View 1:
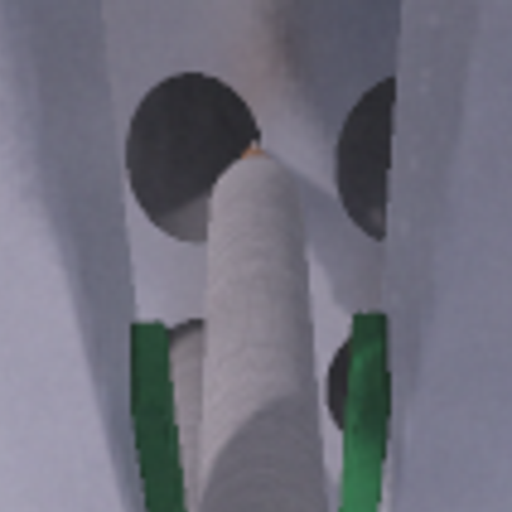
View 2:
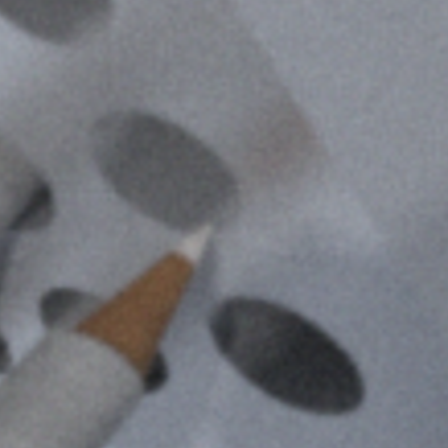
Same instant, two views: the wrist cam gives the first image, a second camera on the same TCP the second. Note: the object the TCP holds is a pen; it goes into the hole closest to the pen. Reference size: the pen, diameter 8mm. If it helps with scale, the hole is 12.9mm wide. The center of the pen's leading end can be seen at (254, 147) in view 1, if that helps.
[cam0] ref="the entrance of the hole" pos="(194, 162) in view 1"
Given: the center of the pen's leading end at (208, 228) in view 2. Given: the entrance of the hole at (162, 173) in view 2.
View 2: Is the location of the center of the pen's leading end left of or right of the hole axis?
right
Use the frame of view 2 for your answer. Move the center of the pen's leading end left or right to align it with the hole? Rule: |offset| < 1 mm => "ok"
left
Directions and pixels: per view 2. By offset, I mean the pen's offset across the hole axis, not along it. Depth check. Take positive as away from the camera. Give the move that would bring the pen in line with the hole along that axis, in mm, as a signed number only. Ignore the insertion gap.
-2.1
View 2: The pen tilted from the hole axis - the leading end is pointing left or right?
left
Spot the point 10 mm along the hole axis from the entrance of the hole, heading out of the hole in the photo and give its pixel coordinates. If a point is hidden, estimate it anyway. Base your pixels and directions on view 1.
(189, 208)
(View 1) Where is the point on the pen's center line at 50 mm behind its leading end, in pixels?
(260, 400)
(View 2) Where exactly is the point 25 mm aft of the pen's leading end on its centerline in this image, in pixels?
(31, 446)
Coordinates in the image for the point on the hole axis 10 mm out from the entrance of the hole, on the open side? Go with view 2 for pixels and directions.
(86, 253)
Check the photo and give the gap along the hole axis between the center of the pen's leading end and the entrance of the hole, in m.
0.0002 m
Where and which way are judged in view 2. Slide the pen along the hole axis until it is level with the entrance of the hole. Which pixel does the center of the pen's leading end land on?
(210, 226)
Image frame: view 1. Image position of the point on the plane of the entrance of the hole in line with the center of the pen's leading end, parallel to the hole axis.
(254, 147)
